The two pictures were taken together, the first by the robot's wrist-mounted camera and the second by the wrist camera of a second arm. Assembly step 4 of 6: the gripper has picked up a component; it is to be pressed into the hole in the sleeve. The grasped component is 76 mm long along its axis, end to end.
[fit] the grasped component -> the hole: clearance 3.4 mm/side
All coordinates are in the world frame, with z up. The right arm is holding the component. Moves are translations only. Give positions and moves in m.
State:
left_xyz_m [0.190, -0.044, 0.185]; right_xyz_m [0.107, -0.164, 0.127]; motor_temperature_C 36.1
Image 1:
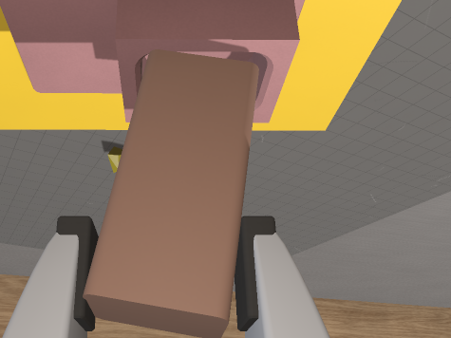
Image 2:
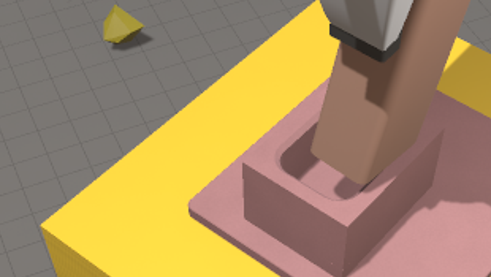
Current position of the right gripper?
[0.107, -0.164, 0.127]
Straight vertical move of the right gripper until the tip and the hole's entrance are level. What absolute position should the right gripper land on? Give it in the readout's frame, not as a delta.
[0.107, -0.164, 0.123]
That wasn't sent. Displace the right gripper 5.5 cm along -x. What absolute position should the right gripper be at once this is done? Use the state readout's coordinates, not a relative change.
[0.052, -0.164, 0.127]
